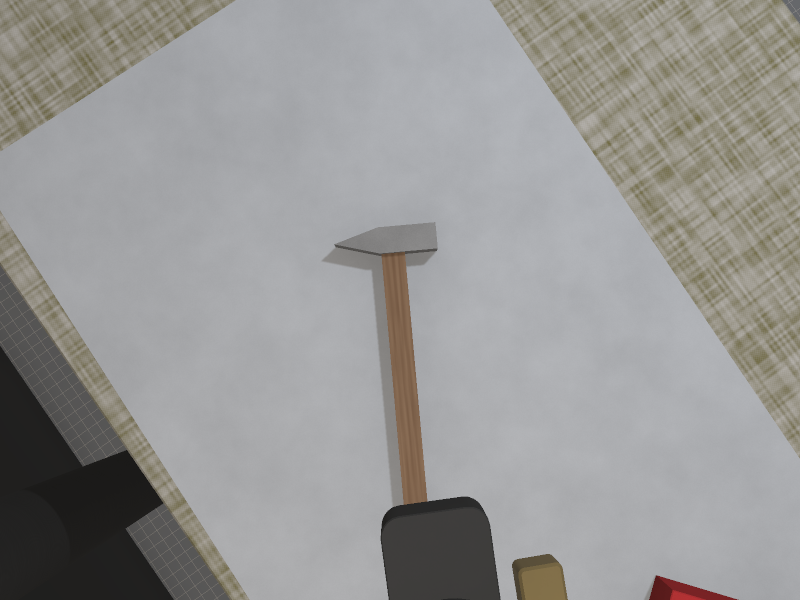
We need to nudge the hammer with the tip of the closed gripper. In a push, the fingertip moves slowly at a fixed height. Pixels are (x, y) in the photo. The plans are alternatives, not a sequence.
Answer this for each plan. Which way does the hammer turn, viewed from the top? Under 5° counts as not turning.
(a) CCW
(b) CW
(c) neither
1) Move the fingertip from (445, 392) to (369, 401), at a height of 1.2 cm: b
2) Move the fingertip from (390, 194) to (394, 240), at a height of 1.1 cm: c
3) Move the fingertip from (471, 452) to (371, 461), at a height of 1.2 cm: b
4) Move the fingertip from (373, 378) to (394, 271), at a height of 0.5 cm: a
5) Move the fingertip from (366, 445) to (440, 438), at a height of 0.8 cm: a
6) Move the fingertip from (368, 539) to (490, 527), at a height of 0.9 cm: a
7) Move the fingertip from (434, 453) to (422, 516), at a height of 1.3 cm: c
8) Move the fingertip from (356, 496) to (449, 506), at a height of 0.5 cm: a
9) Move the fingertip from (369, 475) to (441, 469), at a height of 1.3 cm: a
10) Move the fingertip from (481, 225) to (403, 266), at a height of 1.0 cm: c
